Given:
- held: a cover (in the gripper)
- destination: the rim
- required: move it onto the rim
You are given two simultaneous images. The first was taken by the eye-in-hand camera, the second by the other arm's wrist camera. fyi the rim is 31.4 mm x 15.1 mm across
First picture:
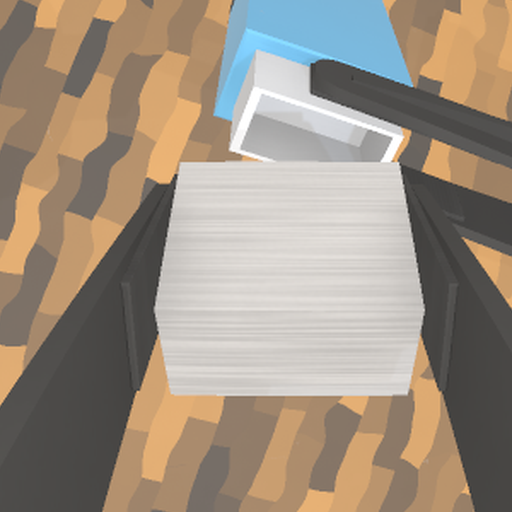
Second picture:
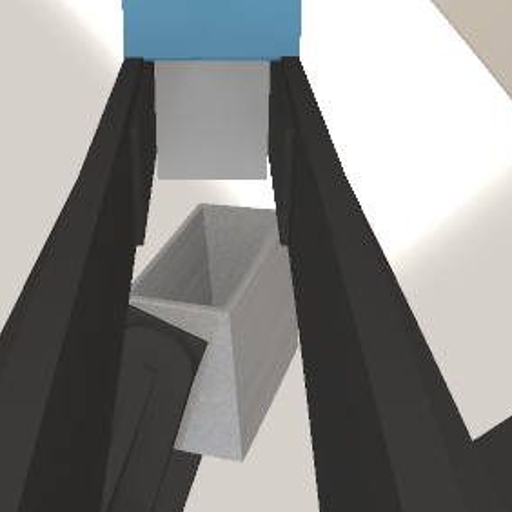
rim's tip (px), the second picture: (212, 135)
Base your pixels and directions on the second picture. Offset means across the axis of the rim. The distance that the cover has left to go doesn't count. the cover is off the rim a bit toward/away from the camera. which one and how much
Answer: away, 6 mm
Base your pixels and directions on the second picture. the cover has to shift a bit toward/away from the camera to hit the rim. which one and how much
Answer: toward, 6 mm
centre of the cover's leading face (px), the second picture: (211, 251)
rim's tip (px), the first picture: (316, 143)
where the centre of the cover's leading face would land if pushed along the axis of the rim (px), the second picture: (212, 121)
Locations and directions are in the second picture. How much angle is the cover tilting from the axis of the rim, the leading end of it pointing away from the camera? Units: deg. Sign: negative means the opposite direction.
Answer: 1
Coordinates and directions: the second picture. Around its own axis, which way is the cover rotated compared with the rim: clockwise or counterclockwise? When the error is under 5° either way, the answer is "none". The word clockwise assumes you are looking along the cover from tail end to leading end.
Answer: counterclockwise
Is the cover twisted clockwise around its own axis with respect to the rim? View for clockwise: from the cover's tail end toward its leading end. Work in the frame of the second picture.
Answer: no
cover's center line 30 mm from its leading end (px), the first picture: (289, 343)
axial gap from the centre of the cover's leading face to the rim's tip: 25 mm
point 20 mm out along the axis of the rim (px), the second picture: (212, 246)
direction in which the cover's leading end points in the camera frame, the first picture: [0.01, -0.68, 0.73]
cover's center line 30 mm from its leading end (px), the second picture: (225, 383)
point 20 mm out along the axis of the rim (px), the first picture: (321, 200)
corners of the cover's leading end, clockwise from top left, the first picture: (180, 160), (398, 161), (388, 246), (190, 246)
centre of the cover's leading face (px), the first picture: (289, 205)
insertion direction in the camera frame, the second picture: [-0.01, -0.95, -0.31]
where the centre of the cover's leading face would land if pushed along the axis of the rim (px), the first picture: (288, 134)
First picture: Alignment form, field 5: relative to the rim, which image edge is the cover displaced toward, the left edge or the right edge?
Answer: Left edge
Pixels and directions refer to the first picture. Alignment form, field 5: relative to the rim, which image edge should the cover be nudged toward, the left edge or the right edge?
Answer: Right edge
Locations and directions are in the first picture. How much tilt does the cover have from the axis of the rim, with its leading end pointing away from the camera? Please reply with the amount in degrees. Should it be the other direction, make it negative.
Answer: -5
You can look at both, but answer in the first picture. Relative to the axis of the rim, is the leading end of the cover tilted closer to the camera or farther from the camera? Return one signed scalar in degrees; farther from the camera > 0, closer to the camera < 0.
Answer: -5
